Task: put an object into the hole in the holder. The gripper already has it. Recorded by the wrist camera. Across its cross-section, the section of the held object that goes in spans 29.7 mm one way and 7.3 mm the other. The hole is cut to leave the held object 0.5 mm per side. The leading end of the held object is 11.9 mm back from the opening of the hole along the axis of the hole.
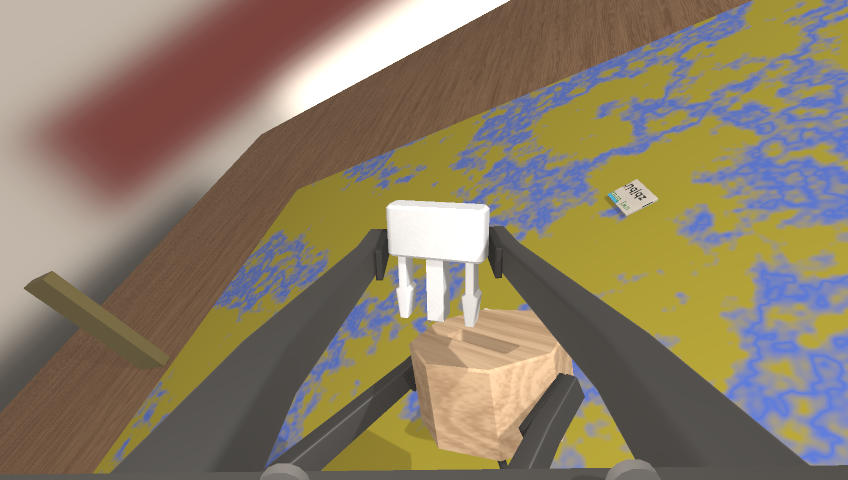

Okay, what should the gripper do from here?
Swing the object's rear end 7° to the left and 7° further from the camera, pivoting on its leading end. Twist it 31° clockwise, as seen from its rear end. Move the object 13.8 mm to the right and 3.2 mm further from the camera. Then slide it straight in.

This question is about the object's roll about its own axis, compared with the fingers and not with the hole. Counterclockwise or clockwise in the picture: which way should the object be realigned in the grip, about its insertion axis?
counterclockwise

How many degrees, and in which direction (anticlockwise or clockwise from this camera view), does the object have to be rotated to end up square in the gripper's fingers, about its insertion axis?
19°, anticlockwise

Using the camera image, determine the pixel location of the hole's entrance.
[481, 340]

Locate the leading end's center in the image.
[438, 317]

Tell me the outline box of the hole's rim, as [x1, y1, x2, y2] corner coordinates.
[445, 328, 521, 354]

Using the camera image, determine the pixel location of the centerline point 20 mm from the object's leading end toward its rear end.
[437, 264]

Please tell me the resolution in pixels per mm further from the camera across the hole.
1.1

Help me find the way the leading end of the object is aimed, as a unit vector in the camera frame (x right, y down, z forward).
[0.03, 0.95, 0.30]

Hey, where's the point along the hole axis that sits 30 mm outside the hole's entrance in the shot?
[470, 260]

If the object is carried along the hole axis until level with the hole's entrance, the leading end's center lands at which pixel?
[443, 348]

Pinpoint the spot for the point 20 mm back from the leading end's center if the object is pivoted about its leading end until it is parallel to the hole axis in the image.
[430, 262]
